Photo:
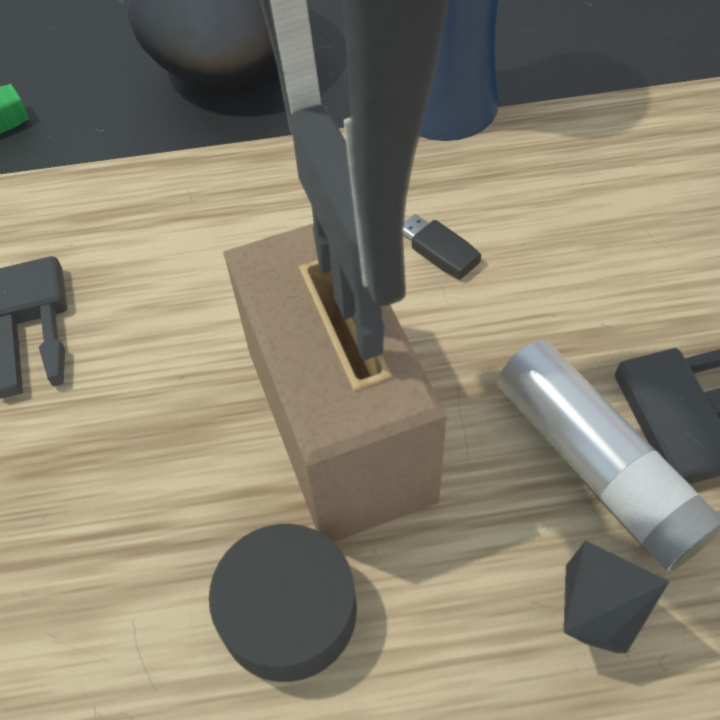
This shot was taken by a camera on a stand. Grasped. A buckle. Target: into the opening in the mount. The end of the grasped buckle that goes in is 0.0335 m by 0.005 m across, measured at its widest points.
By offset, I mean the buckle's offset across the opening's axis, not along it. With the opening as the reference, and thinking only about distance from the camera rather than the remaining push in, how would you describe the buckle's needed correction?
Closer to the camera

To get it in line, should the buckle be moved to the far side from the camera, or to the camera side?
To the camera side, 2 mm.

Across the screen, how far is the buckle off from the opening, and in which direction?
2 mm to the right

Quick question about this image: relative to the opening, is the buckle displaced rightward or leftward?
It's displaced rightward.

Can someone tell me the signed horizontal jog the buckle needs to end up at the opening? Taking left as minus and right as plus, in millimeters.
-2 mm
